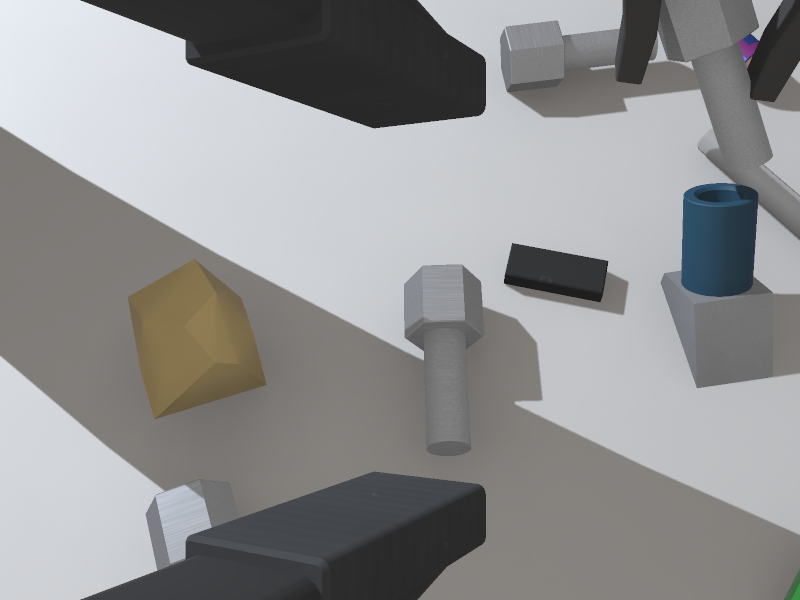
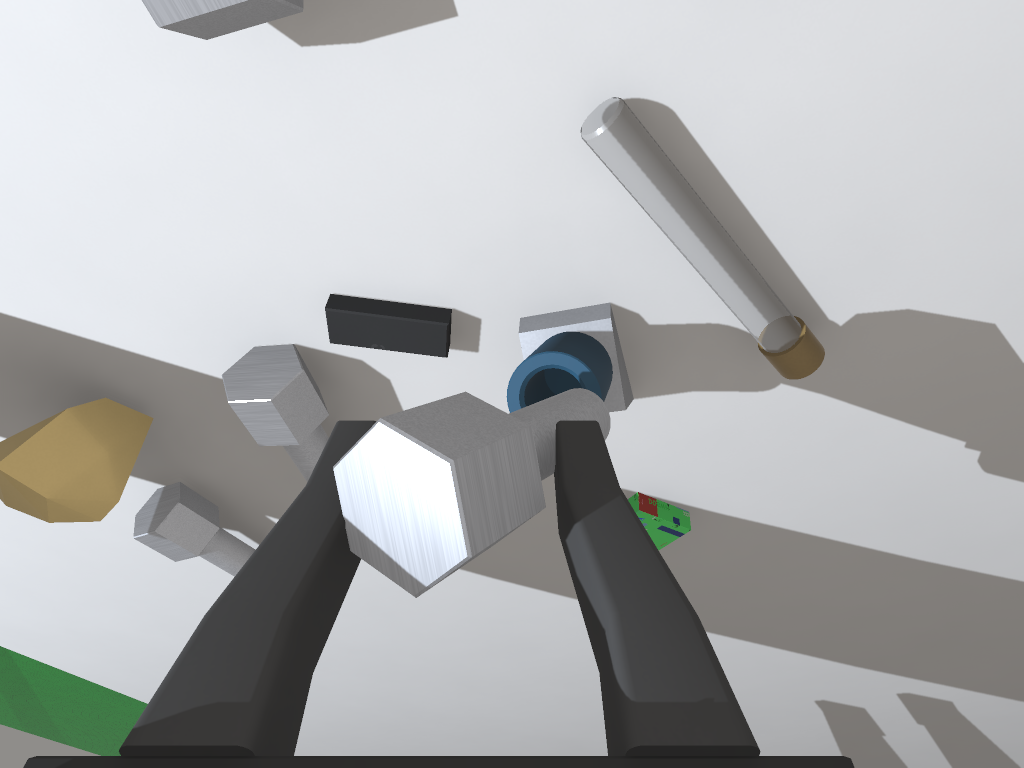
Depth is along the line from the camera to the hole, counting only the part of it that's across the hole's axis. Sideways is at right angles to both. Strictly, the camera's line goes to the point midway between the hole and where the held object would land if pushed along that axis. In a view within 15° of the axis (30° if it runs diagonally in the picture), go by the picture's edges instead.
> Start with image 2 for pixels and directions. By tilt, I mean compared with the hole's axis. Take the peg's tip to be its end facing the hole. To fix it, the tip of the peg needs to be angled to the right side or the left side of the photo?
It needs to be angled to the left side.

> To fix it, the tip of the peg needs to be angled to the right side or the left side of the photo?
It needs to be angled to the left side.

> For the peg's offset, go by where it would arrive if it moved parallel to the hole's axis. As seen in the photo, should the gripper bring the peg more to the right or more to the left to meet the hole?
It should bring it more to the left.
